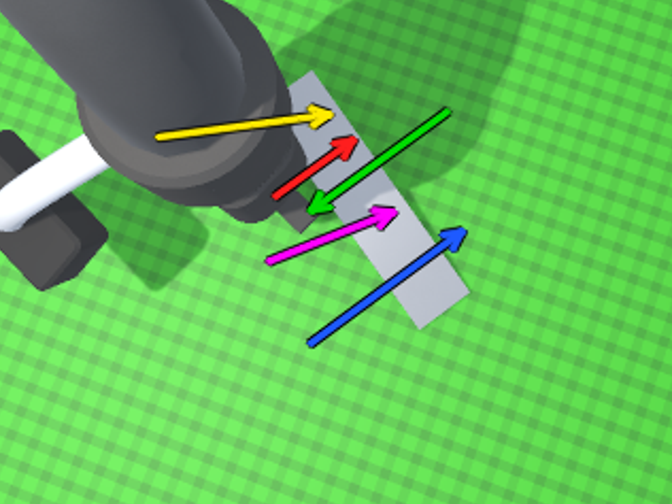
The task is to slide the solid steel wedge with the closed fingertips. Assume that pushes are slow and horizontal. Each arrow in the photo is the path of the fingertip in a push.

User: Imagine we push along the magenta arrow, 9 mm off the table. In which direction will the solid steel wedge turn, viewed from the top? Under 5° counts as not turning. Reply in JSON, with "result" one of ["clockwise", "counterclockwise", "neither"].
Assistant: {"result": "counterclockwise"}
